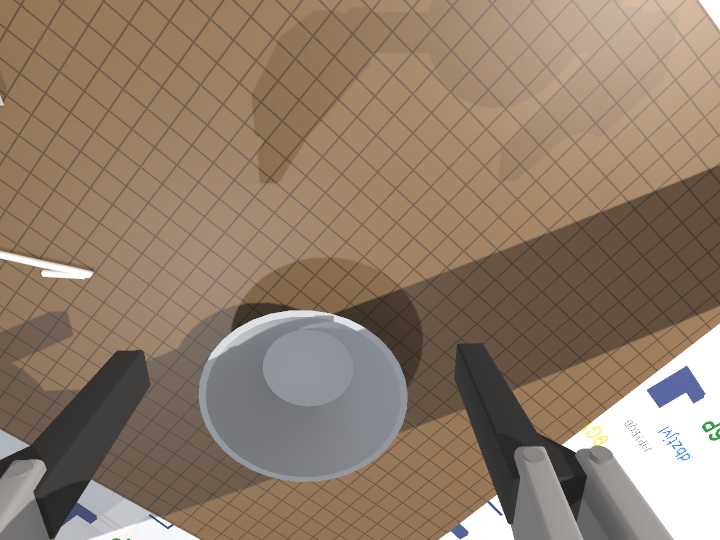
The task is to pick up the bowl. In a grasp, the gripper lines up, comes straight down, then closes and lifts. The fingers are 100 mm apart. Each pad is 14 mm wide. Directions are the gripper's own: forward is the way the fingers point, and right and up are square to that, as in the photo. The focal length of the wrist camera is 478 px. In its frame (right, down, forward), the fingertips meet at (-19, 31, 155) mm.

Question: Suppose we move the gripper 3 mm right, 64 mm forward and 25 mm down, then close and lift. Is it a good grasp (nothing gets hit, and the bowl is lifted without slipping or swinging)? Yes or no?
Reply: No
